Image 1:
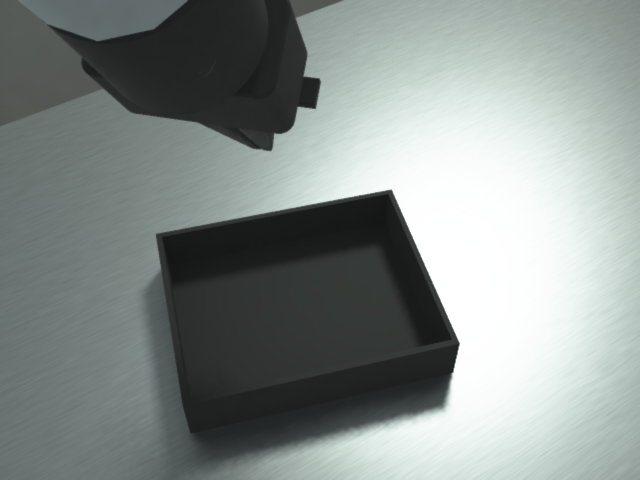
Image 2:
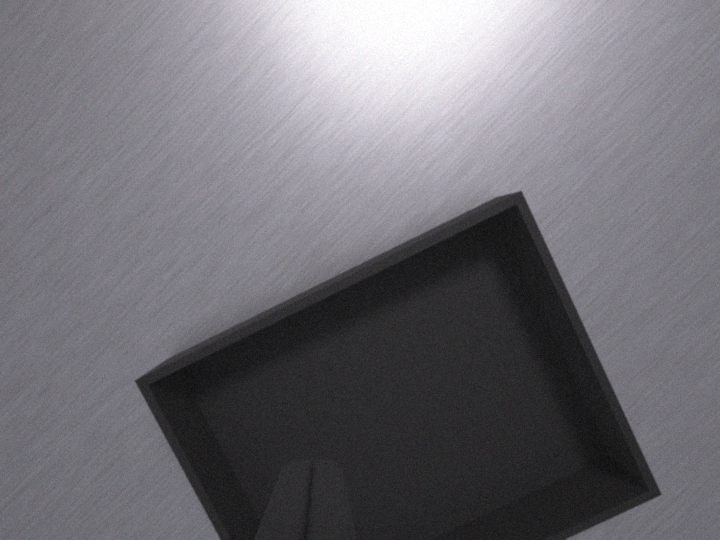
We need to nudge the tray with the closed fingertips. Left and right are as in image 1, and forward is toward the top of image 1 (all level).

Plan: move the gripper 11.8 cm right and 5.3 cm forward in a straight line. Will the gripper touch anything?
No
